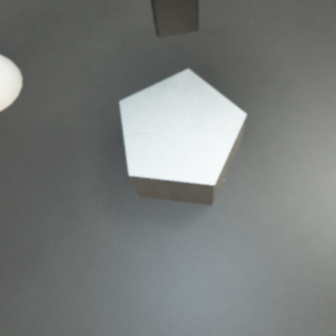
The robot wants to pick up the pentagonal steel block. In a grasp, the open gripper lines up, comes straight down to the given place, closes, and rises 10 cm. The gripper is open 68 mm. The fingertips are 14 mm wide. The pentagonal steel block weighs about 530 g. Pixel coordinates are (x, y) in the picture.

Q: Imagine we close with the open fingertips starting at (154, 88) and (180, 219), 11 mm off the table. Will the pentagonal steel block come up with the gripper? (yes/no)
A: yes
